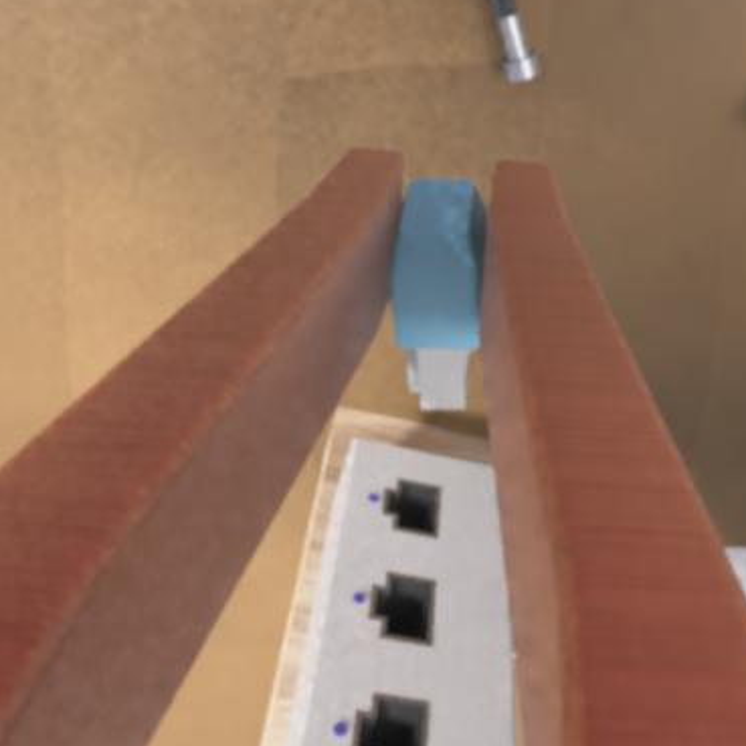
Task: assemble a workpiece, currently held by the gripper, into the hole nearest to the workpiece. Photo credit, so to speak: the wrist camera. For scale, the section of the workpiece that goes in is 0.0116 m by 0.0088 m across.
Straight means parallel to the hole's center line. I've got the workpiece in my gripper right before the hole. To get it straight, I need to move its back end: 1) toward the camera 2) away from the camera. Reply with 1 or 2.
2
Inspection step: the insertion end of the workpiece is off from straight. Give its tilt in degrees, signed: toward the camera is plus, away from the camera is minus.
-18°
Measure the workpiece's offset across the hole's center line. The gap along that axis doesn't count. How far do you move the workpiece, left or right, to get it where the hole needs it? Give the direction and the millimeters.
6.0 mm right
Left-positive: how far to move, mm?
-6.0 mm
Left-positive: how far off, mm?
6.0 mm
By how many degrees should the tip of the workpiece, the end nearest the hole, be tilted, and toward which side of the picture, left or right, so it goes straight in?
14° to the left
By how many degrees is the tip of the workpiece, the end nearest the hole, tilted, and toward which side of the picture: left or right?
14° to the right
